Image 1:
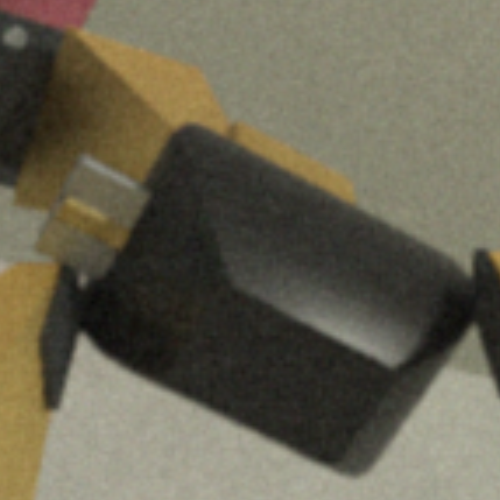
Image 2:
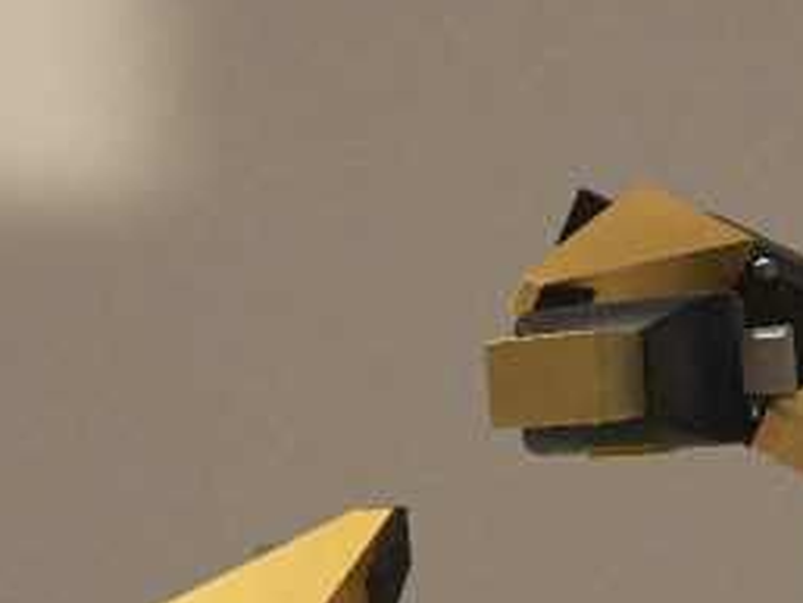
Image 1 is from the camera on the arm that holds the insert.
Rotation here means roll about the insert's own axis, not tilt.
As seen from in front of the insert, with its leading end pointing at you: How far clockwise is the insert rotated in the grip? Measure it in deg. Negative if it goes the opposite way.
-31.2
